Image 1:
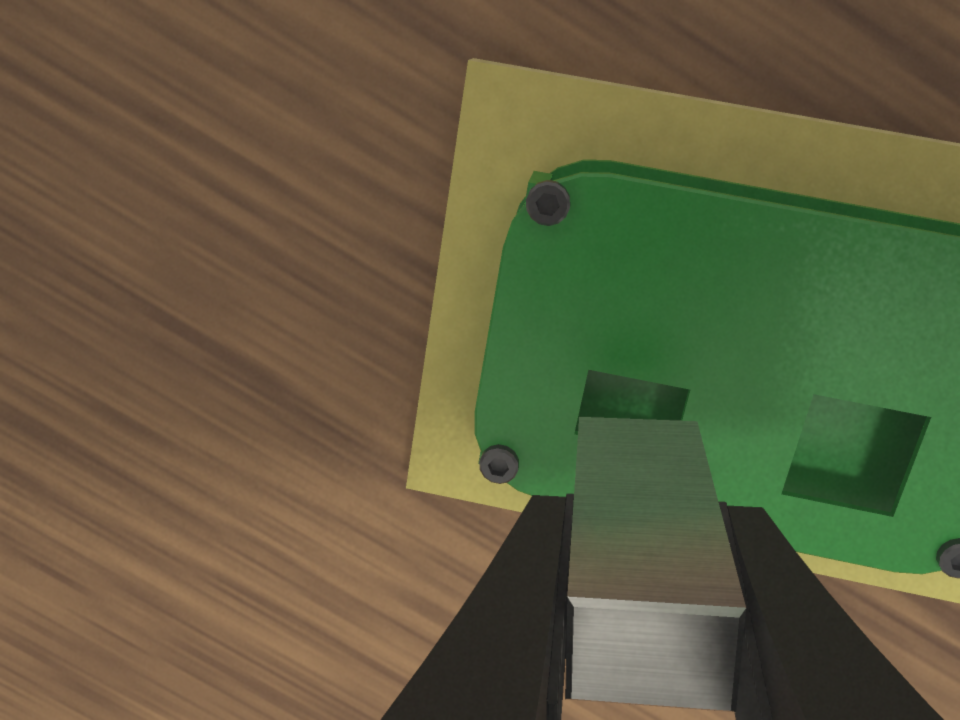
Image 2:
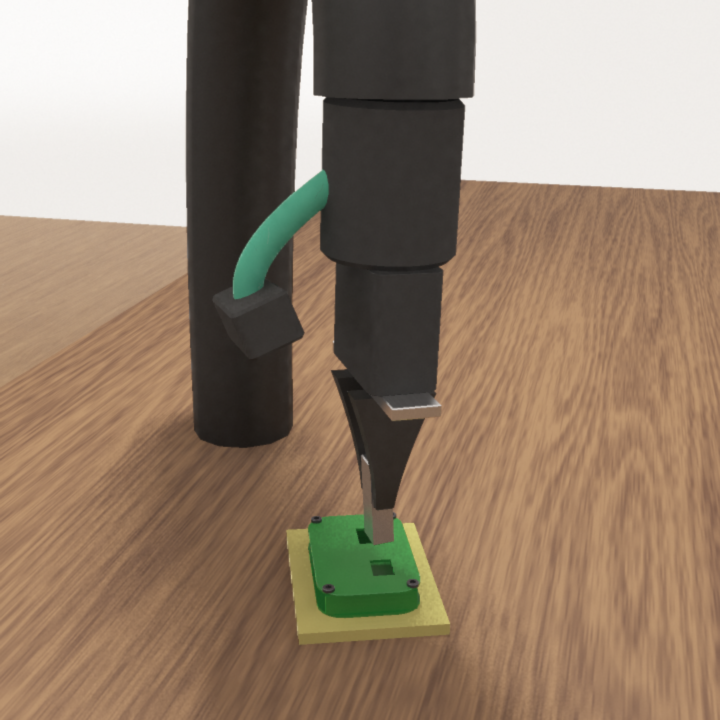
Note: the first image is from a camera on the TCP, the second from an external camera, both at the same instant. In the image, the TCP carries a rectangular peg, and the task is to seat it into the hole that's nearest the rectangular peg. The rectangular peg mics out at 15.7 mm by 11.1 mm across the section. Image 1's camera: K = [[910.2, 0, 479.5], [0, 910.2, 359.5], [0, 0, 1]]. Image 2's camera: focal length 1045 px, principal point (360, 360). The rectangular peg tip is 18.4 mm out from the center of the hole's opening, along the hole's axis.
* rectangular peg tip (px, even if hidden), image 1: (635, 455)
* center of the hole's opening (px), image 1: (631, 412)
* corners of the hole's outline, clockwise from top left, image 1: (588, 369), (690, 389), (673, 454), (574, 434)
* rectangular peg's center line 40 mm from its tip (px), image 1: (650, 625)
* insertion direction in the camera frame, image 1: [0.13, -0.36, 0.93]
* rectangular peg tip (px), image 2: (379, 537)
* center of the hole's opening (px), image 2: (382, 567)
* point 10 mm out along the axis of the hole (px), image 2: (382, 550)
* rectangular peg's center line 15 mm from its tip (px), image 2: (378, 511)
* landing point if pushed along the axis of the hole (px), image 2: (378, 567)
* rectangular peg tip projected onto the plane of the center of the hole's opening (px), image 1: (632, 401)
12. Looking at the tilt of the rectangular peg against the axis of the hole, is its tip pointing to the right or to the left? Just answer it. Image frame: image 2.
right
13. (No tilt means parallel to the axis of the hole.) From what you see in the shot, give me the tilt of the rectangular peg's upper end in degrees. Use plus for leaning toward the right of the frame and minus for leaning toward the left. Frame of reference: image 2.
-2.6°
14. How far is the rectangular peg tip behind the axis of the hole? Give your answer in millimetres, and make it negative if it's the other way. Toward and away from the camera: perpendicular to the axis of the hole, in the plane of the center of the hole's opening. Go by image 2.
-0.4
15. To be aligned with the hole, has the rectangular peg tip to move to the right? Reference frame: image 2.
yes
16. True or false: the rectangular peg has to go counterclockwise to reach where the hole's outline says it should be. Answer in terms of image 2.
False.
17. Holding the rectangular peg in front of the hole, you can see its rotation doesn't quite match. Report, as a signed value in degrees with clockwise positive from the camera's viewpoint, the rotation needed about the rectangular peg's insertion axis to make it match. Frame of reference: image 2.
+9.9 degrees
